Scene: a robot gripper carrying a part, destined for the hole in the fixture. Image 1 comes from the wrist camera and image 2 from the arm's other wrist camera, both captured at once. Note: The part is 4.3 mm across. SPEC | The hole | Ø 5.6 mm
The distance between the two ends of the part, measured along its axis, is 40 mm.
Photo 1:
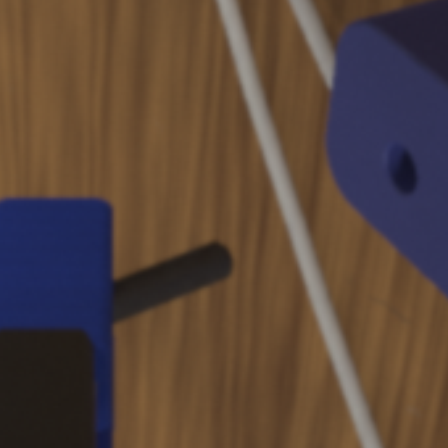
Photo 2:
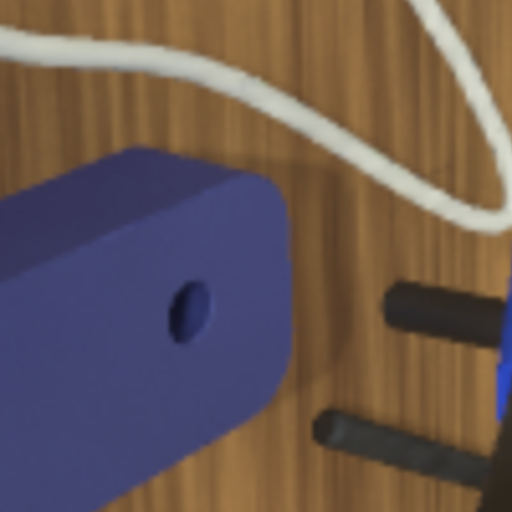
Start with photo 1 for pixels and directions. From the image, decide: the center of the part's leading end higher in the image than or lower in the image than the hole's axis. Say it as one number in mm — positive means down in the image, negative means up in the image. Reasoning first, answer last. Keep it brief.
Tip at (226, 257), hole at (400, 169)
Gap along the axis ≈ 21.2 mm
Pushed straight in, it lands at (387, 203)
Its miss has a component of 28.7 px down in the image
Scale that way ≈ 9.03 px/mm
Offset = 28.7 / 9.03 = 3.2 mm
Answer: 3.2
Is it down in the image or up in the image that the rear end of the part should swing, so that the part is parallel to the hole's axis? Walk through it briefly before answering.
Tip at (226, 257)
10 mm back along its center line: (145, 289)
If it were straight, that would be at (145, 284)
The difference has a component of 5.1 px down in the image
At about 9.55 px/mm, that's 5.1 / 9.55 = 0.5 mm
Its rear end leans asin(0.5 / 10) = 3° that way, so its tip points up in the image
Answer: up
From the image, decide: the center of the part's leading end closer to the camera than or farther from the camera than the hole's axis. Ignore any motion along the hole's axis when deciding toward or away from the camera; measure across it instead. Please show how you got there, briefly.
Photo 1: tip at (226, 257), hole at (400, 169)
Photo 2: tip at (391, 303), hole at (191, 312)
Let g be the gap along the axis, d the offset away from photo 1's camera, and s the offset downward in photo 1
s ≈ 3.2 mm
In photo 1 it looks 20.4 mm out along the axis: 0.84 g + 0.54 d - 0.01 s = 20.4
In photo 2 it looks -5.4 mm across the axis (down is positive): -0.96 d - 0.26 s = -5.4
Solving: g = 21.3 mm, d = 4.8 mm
Answer: farther
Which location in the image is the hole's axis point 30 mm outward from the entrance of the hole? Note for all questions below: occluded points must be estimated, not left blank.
(162, 246)
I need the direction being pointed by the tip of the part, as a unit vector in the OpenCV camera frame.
[0.87, -0.32, 0.37]
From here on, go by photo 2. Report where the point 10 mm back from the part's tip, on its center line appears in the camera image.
(489, 322)
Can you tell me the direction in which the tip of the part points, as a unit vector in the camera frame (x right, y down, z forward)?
[-0.87, -0.13, 0.47]
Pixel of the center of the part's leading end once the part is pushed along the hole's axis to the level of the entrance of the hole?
(197, 250)
